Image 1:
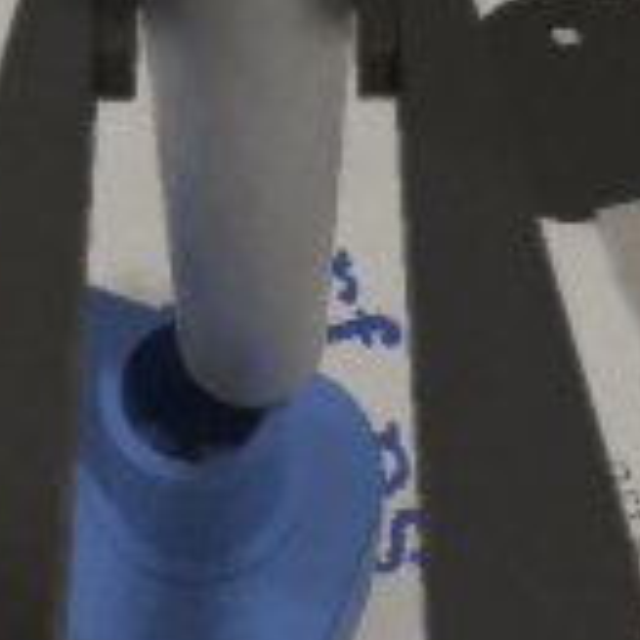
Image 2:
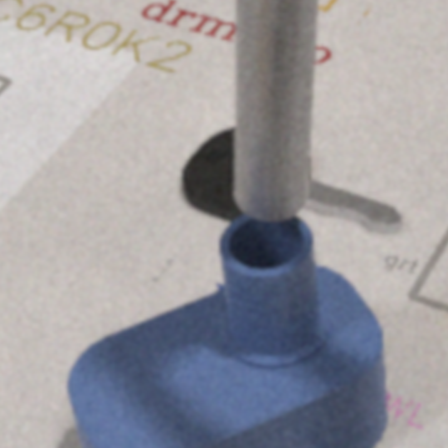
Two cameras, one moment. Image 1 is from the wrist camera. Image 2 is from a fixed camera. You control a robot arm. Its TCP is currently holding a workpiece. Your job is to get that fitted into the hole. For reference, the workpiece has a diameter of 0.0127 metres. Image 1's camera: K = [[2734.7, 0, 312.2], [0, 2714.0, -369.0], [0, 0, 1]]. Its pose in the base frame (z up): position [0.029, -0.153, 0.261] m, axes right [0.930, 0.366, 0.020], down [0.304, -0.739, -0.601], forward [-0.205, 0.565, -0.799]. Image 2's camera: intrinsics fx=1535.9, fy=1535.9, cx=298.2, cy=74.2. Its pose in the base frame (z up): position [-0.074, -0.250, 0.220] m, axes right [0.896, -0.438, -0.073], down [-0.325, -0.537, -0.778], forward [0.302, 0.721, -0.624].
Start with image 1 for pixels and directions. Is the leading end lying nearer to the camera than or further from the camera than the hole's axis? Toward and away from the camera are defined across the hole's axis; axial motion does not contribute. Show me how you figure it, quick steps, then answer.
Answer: Image 1: leading end at [252, 331], hole at [195, 388]
Image 2: leading end at [271, 193], hole at [265, 242]
Let g be the gap along the axis, d the offset away from image 1's camera, and s the offset to the right in image 1
s ≈ 5.0 mm
In image 1 it looks 4.5 mm out along the axis: 0.36 g + 0.93 d - 0.03 s = 4.5
In image 2 it looks 8.2 mm out along the axis: 0.71 g + 0.51 d + 0.49 s = 8.2
Solving: g = 6.2 mm, d = 2.6 mm
Answer: further
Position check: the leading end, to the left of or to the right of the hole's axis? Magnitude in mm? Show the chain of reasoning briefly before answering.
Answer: Leading end at [252, 331], hole at [195, 388]
Gap along the axis ≈ 6.4 mm
Pushed straight in, it lands at [252, 360]
Its miss has a component of 58.0 px to the right
Scale that way ≈ 11.57 px/mm
Offset = 58.0 / 11.57 = 5.0 mm
Answer: right, 5.0 mm
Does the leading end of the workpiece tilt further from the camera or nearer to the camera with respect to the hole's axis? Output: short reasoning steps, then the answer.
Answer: Leading end at [252, 331]
50 mm back along its center line: [249, 149]
If it were straight, that would be at [254, 52]
The difference has a component of 93.3 px nearer to the camera
At about 12.89 px/mm, that's 93.3 / 12.89 = 7.2 mm
Its top leans asin(7.2 / 50) = 8° that way, so its leading end points further from the camera
Answer: further
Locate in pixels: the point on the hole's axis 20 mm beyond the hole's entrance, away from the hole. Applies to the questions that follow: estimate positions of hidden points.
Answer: [191, 295]
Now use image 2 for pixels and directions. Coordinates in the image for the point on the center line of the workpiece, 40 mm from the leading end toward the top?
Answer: [276, 22]
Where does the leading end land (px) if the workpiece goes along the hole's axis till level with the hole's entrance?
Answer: [274, 219]
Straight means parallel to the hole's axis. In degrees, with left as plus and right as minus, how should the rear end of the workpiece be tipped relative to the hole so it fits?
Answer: +5°
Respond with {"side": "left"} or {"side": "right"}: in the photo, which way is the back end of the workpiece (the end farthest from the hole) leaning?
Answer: {"side": "right"}
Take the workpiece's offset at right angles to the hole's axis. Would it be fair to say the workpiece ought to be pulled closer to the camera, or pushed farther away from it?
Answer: pulled
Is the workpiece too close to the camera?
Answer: No.
